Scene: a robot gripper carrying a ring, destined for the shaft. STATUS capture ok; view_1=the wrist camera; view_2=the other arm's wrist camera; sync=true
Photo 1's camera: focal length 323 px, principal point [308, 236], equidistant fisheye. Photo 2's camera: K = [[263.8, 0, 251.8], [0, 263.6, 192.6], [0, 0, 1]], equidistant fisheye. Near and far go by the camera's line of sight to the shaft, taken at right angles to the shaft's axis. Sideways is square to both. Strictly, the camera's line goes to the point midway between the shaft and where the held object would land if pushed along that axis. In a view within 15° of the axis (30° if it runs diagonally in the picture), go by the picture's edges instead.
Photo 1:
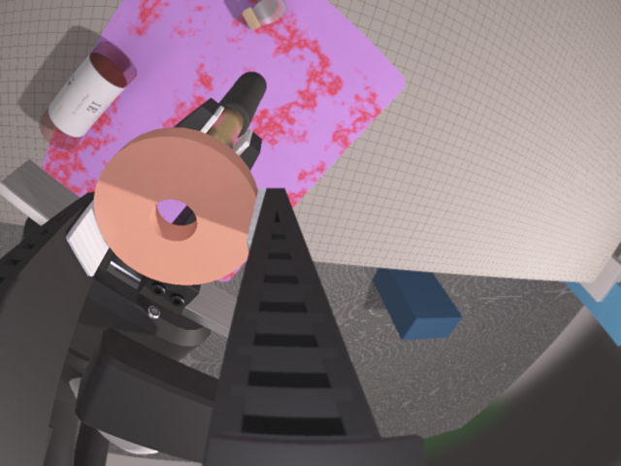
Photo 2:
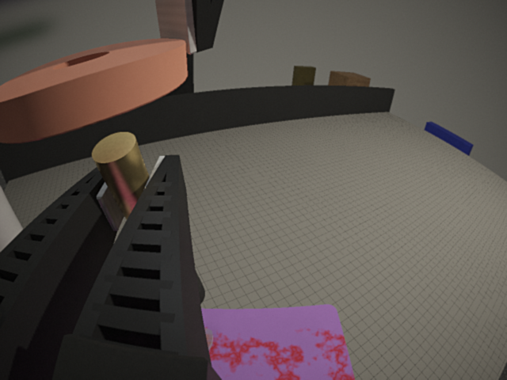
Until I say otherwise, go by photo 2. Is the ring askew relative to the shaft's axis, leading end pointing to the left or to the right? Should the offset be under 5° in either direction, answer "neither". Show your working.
Leading end at [87, 91]
10 mm back along its center line: [77, 39]
If it were straight, that would be at [71, 41]
The difference has a component of 6.9 px to the right
At about 5.83 px/mm, that's 6.9 / 5.83 = 1.2 mm
Its tail end leans asin(1.2 / 10) = 7° that way, so its leading end points to the left
Final answer: left
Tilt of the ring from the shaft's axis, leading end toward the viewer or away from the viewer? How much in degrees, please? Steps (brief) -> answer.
Leading end at [87, 91]
10 mm back along its center line: [77, 39]
If it were straight, that would be at [71, 41]
The difference has a component of 0.8 px away from the viewer
At about 0.76 px/mm, that's 0.8 / 0.76 = 1.1 mm
Its tail end leans asin(1.1 / 10) = 6° that way, so its leading end points toward the viewer
Final answer: toward, 6°
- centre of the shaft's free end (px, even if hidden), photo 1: [199, 174]
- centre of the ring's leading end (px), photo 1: [179, 206]
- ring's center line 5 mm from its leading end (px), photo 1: [174, 218]
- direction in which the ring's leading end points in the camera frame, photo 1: [-0.13, -0.59, 0.80]
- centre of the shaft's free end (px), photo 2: [113, 146]
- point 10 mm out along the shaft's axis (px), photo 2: [97, 106]
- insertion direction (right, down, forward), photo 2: [0.00, 0.66, 0.75]
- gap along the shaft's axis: 13.7 mm
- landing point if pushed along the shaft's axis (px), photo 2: [109, 149]
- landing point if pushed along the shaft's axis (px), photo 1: [195, 175]
